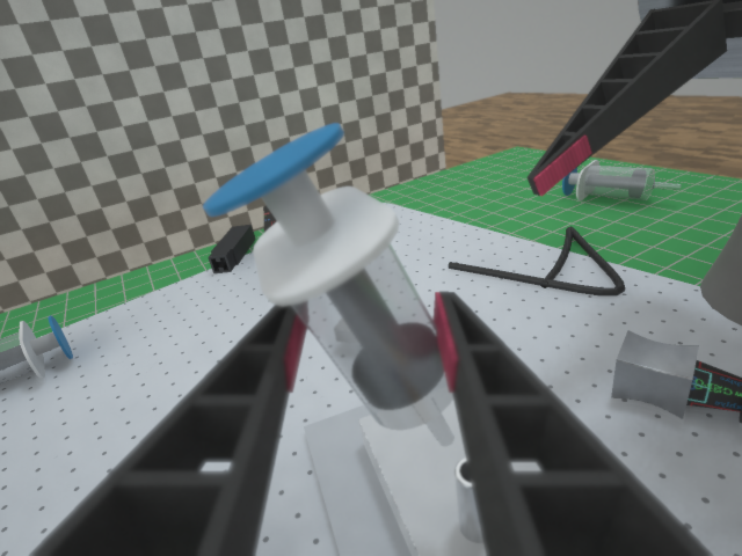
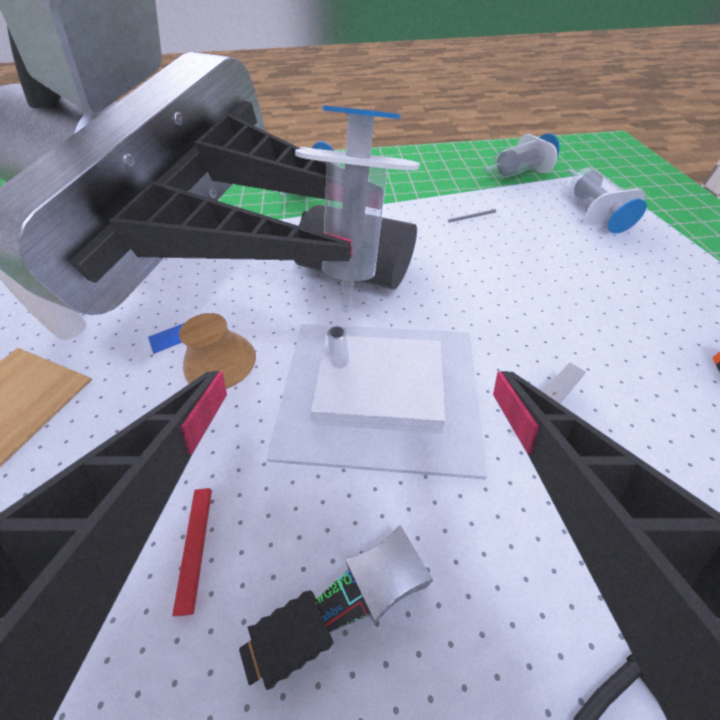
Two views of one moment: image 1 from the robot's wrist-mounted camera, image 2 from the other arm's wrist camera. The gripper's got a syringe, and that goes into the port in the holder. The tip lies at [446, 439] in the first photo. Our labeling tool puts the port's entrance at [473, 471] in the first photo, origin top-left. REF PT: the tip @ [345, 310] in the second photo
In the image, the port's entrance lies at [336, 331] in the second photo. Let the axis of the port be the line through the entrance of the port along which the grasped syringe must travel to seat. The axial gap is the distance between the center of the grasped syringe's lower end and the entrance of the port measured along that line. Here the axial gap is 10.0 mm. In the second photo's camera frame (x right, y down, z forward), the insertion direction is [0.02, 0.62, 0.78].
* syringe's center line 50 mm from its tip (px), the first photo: [353, 293]
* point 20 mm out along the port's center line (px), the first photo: [470, 415]
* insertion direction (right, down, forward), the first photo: [0.15, 0.87, 0.47]
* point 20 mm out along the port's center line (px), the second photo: [333, 301]
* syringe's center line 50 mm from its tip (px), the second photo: [354, 200]
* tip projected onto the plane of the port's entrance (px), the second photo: [346, 325]
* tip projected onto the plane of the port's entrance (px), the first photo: [449, 465]
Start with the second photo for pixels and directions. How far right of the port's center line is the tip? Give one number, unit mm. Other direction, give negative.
5.2
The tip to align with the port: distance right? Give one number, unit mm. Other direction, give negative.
-5.2
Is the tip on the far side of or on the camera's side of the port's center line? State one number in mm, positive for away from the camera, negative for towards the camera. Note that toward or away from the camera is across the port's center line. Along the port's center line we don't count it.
4.0
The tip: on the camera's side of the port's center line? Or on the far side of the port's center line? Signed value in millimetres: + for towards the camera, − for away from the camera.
-4.0
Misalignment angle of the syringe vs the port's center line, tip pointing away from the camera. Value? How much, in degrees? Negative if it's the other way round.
-17
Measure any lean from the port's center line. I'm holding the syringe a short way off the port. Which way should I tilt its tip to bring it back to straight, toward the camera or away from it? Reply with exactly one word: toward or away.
away
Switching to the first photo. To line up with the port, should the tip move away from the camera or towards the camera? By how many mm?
towards, 1.9 mm
